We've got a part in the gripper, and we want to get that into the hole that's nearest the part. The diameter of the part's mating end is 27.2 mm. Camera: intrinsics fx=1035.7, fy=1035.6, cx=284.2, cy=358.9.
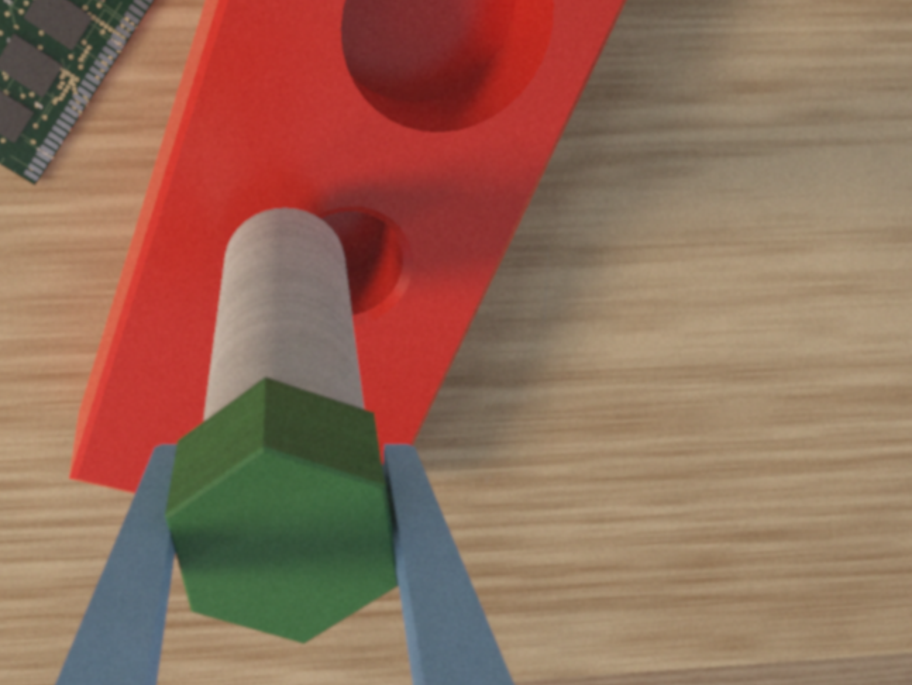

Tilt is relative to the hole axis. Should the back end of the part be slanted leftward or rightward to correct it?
It should be slanted rightward.
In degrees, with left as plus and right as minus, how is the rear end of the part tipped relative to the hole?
+5°
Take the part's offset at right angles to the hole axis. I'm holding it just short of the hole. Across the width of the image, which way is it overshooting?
To the left.
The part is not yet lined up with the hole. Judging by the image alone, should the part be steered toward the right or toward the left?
Toward the right
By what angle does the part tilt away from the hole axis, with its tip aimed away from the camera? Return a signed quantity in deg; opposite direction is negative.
2
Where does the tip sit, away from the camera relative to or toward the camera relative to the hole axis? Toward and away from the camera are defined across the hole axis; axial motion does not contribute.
Toward
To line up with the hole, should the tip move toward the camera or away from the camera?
Away
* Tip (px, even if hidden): (284, 262)
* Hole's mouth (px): (348, 268)
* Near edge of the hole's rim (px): (333, 217)
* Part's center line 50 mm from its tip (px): (284, 366)
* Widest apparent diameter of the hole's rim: 115 px
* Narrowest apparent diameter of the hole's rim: 103 px
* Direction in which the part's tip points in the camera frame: [0.00, -0.47, 0.88]
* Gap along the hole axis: 12.0 mm
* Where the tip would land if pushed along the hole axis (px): (279, 242)
